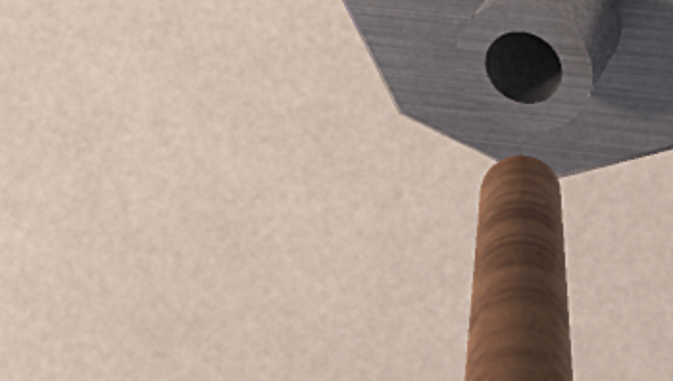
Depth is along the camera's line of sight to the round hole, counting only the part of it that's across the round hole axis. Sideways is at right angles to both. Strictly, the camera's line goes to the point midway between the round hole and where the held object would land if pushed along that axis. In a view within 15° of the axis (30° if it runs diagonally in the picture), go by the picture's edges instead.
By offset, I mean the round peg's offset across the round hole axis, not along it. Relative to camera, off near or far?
Far

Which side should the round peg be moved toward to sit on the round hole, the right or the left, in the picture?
left

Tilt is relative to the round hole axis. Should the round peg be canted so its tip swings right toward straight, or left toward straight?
Right

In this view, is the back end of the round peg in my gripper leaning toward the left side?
No

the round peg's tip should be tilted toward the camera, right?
yes

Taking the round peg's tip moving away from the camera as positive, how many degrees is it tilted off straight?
19°

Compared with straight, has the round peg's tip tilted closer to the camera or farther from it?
Farther from the camera.
